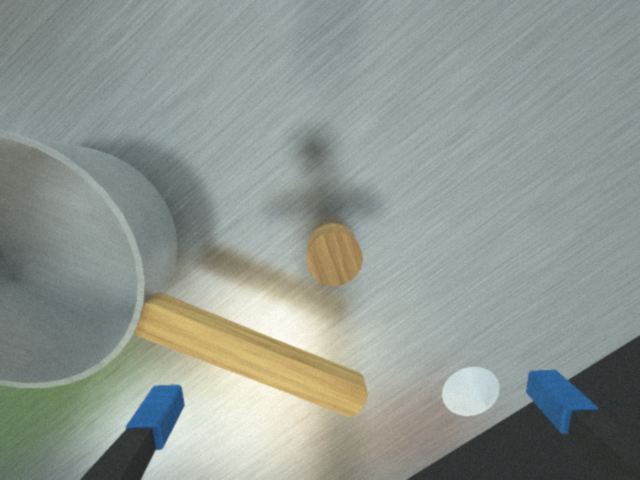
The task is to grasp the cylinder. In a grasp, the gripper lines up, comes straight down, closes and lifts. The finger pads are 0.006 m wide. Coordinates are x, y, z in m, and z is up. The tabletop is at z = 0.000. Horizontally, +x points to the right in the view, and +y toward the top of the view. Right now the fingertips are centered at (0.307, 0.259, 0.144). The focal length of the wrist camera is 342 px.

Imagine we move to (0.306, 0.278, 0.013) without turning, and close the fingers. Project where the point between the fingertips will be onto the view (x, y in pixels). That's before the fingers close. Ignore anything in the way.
(331, 230)

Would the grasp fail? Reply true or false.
true
